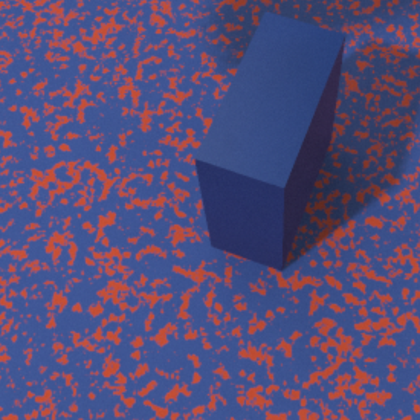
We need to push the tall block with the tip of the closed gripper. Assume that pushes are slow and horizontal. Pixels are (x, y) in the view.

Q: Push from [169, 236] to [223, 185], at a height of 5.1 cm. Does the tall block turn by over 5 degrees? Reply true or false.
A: false
